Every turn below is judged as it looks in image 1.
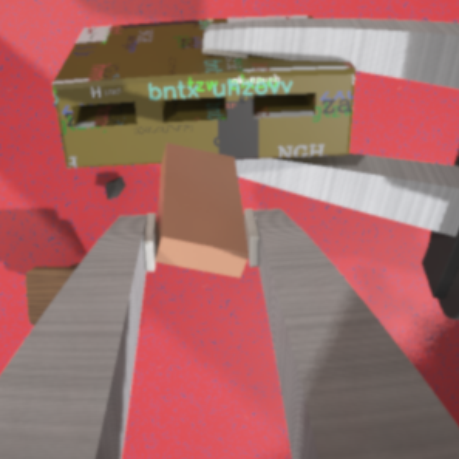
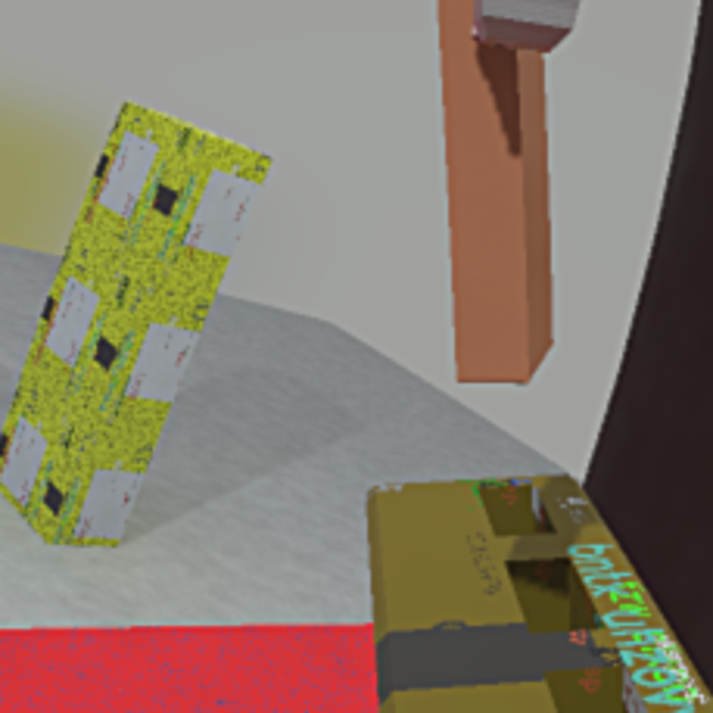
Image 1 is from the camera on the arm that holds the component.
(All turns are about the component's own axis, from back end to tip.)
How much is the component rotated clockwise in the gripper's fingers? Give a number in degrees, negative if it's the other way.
17
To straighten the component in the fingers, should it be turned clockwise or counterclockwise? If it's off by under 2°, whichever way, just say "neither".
counterclockwise
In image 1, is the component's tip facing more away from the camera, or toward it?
away
